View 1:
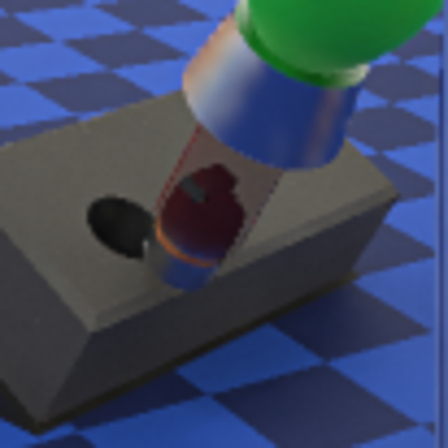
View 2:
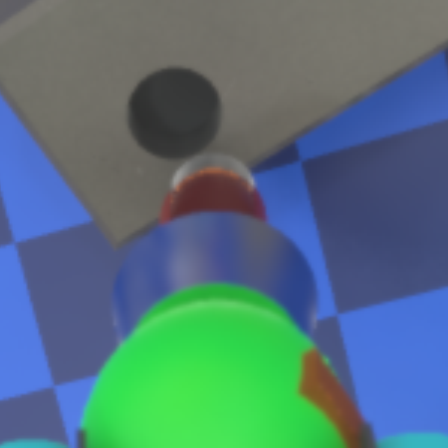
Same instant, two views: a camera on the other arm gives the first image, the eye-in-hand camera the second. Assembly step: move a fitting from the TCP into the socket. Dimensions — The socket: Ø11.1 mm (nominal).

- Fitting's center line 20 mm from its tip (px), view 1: (239, 150)
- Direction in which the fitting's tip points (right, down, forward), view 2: [0.05, -0.62, 0.78]
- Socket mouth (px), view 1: (125, 227)
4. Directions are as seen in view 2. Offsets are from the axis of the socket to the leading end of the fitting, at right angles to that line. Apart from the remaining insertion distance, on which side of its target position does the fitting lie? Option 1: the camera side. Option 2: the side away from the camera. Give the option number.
2
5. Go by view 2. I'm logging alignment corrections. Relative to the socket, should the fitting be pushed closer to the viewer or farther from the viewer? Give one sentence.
It should be pushed closer to the viewer.
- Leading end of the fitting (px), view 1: (177, 262)
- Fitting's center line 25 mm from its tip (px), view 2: (214, 295)
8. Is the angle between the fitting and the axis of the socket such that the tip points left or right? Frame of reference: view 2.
Right
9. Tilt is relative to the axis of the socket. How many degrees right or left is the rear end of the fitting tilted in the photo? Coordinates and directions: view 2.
2° left.
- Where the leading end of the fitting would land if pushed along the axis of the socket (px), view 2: (211, 180)
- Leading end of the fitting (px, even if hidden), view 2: (212, 191)
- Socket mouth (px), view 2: (174, 114)
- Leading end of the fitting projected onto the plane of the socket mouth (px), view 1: (167, 279)
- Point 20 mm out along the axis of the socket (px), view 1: (189, 118)
